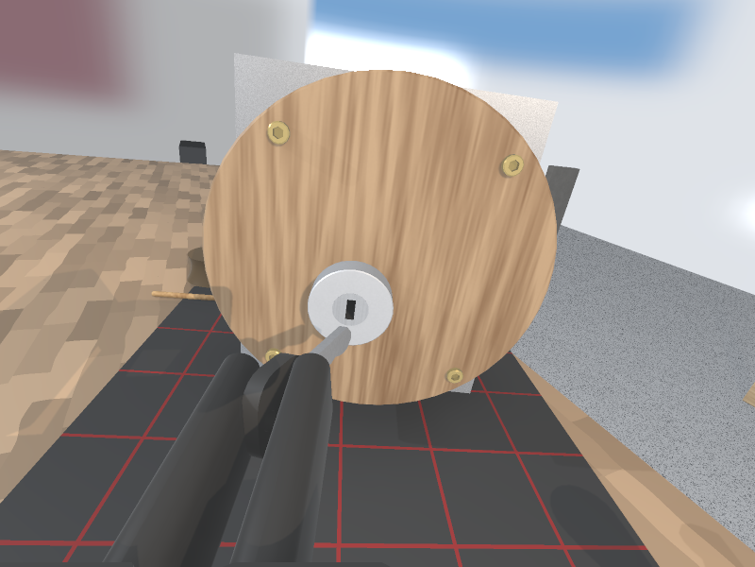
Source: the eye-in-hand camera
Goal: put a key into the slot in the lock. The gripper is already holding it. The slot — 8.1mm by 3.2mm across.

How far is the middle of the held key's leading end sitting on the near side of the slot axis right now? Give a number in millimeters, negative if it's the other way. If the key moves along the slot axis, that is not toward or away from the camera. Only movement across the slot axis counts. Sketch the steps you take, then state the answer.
Leading end at (347, 334), slot at (350, 309)
Gap along the axis ≈ 22.5 mm
Pushed straight in, it lands at (351, 300)
Its miss has a component of 9.2 px to the near side
Scale that way ≈ 2.44 px/mm
Offset = 9.2 / 2.44 = 3.8 mm
Answer: +3.8

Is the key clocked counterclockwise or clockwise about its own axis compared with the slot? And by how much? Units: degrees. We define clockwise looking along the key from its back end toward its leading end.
counterclockwise, 7°

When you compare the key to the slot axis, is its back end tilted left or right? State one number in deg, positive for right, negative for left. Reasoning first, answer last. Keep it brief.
Leading end at (347, 334)
30 mm back along its center line: (298, 382)
If it were straight, that would be at (338, 405)
The difference has a component of 42.2 px left
At about 4.4 px/mm, that's 42.2 / 4.4 = 9.6 mm
Its back end leans asin(9.6 / 30) = 19° that way, so its leading end points right
Answer: -19

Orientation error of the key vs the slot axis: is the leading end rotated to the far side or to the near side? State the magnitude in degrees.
far side, 8°
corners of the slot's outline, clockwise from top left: (347, 299), (355, 300), (353, 319), (344, 318)
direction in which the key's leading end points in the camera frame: [0.30, -0.23, 0.93]
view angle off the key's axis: 31°
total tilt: 20°
